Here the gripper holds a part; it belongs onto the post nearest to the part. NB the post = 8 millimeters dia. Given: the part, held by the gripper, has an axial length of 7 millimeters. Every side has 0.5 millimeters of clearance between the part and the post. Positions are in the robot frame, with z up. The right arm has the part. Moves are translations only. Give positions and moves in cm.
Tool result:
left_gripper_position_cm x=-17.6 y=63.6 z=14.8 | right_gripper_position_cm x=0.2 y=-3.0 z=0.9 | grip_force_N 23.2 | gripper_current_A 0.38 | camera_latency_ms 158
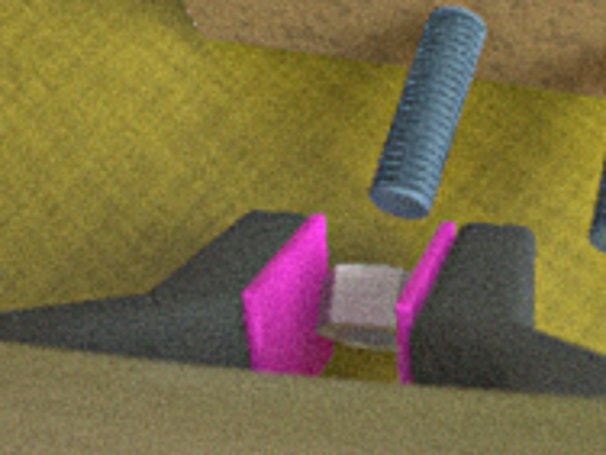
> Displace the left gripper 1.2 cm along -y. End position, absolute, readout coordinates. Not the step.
x=-17.6 y=62.4 z=14.8
